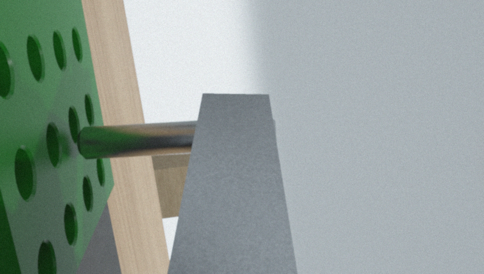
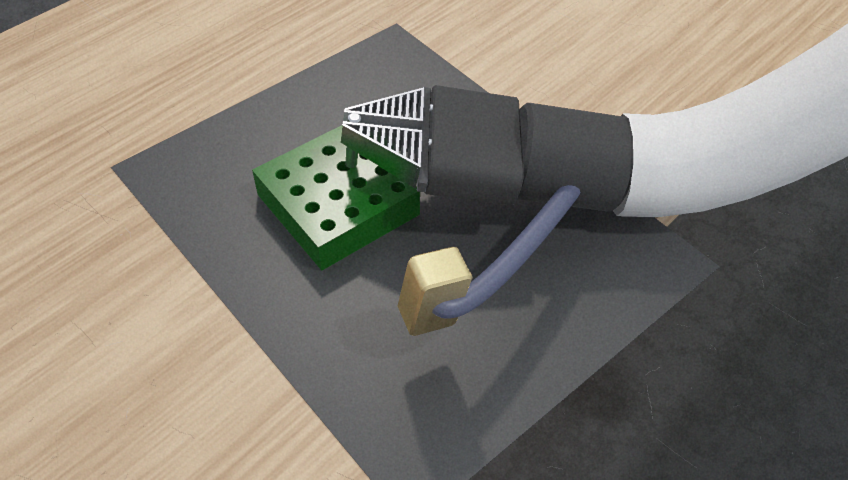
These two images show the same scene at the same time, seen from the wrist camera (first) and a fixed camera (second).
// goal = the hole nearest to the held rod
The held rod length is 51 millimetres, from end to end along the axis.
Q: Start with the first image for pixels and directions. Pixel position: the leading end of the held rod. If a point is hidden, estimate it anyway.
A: (81, 143)
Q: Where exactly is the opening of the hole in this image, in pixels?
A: (74, 125)
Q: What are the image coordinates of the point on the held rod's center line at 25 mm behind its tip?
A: (175, 137)
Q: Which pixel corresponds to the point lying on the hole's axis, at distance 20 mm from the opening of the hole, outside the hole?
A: (149, 116)
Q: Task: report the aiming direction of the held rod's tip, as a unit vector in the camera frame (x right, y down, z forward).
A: [-1.00, 0.06, 0.04]
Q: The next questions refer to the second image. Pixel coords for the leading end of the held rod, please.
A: (351, 164)
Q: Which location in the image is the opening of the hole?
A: (343, 166)
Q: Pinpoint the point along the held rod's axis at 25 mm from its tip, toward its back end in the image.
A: (352, 142)
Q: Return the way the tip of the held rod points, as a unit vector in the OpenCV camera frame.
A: [-0.12, 0.55, 0.83]
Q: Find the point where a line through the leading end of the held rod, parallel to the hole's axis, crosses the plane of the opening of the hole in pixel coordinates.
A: (351, 166)
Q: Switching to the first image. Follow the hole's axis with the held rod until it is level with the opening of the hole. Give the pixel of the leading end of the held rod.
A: (74, 144)
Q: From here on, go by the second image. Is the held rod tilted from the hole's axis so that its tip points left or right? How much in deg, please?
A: 5 degrees left
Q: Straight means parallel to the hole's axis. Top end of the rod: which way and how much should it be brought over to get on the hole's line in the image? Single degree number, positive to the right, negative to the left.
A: -5°
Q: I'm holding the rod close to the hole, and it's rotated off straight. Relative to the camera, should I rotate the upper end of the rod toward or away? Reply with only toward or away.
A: away
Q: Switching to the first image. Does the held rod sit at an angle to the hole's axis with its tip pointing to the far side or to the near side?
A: far side
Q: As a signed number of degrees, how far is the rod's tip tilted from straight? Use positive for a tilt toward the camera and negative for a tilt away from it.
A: -7°
